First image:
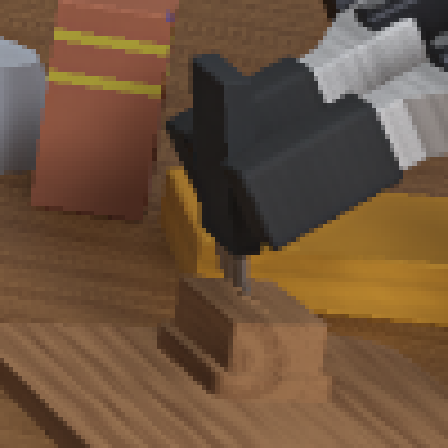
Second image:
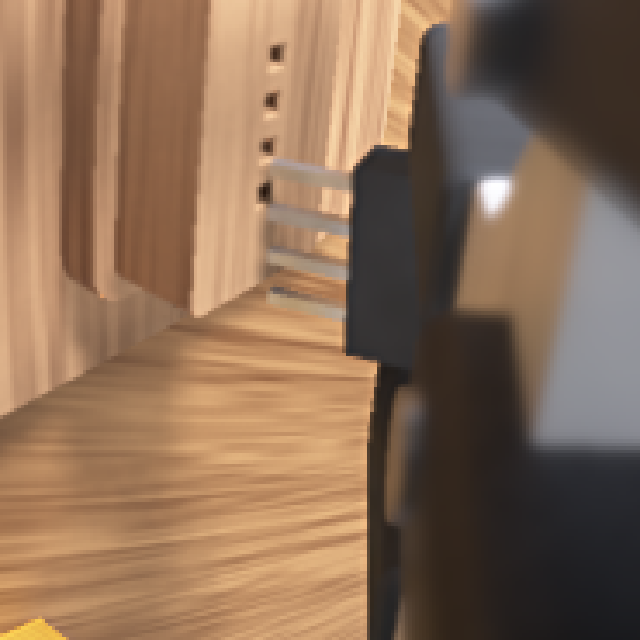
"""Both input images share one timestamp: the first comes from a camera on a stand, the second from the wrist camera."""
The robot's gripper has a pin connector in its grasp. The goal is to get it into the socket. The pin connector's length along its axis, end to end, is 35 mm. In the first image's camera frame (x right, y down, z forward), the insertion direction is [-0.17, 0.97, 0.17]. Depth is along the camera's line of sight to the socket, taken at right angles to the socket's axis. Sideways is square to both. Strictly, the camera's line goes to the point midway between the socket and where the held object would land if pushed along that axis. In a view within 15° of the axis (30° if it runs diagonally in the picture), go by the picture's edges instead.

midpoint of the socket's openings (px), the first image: [253, 300]
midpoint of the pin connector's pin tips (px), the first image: [233, 281]
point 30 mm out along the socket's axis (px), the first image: [282, 107]
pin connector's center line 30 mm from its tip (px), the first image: [222, 96]
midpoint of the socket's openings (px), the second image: [271, 127]
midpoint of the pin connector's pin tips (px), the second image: [271, 232]
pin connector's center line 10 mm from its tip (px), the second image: [401, 260]
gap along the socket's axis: 0.6 mm
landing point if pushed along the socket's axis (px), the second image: [264, 230]
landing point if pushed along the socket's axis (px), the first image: [232, 285]
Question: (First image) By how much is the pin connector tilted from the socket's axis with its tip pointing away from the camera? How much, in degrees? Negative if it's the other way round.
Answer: 8.8
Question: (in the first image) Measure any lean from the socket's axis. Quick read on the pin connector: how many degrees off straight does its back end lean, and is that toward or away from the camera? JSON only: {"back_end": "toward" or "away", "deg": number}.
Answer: {"back_end": "toward", "deg": 8.8}
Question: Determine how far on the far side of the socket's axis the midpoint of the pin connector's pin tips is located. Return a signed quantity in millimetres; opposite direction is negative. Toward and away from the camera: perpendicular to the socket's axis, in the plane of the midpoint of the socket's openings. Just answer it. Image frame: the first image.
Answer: 7.5
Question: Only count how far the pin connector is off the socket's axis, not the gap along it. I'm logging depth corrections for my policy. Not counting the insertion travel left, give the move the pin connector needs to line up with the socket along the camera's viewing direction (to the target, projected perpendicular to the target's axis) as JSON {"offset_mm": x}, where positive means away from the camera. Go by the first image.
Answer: {"offset_mm": -7.5}
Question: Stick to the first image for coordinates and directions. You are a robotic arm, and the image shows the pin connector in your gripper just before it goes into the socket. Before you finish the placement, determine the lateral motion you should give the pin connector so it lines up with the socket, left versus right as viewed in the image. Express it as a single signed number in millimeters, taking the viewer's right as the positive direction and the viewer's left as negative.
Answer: +3.4 mm
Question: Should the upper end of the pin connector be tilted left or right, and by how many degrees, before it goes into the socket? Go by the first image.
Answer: Right, 11.0 degrees
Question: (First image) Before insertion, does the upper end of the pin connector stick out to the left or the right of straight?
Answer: left
